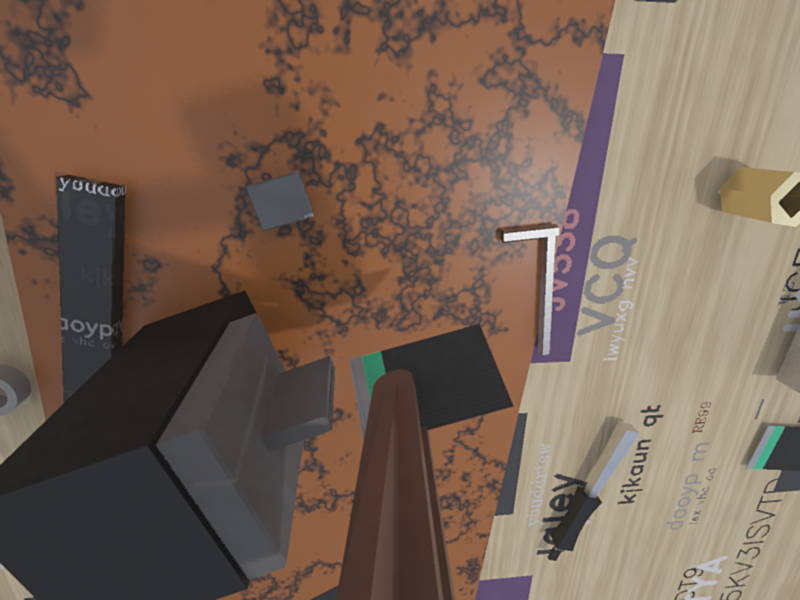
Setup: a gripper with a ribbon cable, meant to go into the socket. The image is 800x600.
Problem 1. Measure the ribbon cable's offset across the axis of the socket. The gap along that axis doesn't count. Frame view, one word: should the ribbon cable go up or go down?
up
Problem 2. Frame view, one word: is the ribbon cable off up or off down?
down
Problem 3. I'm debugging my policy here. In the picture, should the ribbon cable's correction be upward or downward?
Upward
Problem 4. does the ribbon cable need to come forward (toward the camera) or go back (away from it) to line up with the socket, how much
back, 2.3 mm
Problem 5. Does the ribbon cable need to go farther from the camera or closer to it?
Farther from the camera, by 2.3 mm.
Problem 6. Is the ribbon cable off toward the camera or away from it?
toward
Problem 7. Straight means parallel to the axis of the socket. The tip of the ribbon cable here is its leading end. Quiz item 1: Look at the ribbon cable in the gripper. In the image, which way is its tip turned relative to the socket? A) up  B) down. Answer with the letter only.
A
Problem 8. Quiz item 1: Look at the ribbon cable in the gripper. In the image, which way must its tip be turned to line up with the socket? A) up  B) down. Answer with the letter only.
B
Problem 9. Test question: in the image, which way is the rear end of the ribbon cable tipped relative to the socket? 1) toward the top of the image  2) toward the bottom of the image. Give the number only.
2
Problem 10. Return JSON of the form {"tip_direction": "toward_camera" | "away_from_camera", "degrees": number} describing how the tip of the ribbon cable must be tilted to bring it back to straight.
{"tip_direction": "away_from_camera", "degrees": 2}
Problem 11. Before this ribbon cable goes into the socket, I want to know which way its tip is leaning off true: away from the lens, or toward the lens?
Toward the lens
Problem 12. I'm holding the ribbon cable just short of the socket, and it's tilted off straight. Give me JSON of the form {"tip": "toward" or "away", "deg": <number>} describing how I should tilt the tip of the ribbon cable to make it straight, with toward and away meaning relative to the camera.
{"tip": "away", "deg": 2}
